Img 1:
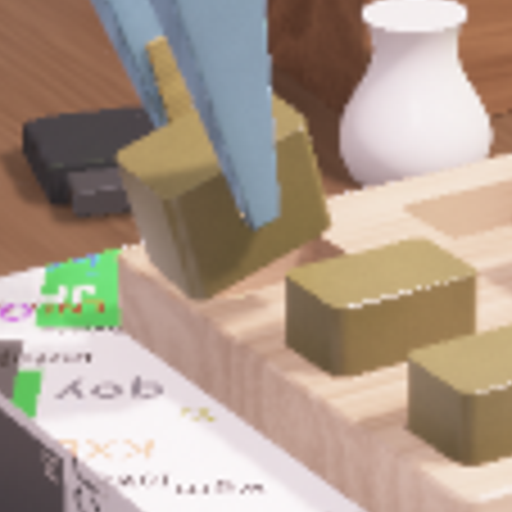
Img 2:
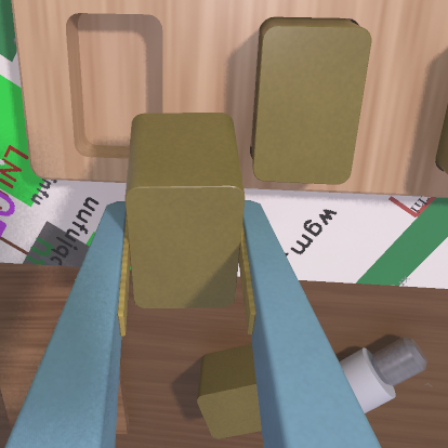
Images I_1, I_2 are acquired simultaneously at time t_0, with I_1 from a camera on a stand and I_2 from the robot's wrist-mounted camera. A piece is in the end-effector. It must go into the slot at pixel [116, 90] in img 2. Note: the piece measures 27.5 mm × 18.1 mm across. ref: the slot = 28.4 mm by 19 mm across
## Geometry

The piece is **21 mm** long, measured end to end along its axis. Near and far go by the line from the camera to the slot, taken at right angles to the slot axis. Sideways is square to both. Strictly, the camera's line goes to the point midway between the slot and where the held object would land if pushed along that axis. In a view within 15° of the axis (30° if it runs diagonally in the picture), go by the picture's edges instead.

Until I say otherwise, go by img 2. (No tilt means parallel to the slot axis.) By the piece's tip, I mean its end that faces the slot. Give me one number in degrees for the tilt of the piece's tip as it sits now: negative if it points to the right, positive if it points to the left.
+14°
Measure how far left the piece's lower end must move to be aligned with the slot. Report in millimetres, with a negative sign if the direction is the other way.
19.6
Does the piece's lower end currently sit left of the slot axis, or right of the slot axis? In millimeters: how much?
right, 19.6 mm
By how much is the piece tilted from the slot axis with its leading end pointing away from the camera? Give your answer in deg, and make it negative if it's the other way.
-12
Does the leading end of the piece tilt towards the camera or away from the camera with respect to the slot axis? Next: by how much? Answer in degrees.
towards, 12°
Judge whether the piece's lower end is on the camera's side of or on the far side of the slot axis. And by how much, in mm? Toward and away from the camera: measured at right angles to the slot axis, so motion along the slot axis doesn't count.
far side, 4.0 mm
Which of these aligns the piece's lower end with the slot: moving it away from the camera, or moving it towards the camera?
towards
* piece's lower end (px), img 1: (240,242)
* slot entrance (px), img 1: (266,264)
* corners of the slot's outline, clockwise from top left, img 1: (167,263), (309,228), (366,264), (222,301)
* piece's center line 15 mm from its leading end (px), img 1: (219,169)
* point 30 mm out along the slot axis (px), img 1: (262,98)
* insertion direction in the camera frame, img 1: [0.01, 0.87, 0.49]
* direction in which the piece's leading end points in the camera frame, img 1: [0.20, 0.70, 0.69]
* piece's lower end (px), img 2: (182,176)
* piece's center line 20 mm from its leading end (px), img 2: (184,248)
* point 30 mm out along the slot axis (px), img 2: (77,126)
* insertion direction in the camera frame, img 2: [0.10, -0.45, 0.88]
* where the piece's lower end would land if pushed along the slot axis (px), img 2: (188,157)
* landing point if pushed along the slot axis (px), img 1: (242,311)
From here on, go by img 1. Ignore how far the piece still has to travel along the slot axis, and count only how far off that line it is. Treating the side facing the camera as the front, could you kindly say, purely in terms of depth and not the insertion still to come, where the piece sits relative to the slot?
In front of it
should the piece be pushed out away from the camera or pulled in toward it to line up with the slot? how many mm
pushed out away from the camera, 19.5 mm
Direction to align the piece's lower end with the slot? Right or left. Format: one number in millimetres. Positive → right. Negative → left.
4.4
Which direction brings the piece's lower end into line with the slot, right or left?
right
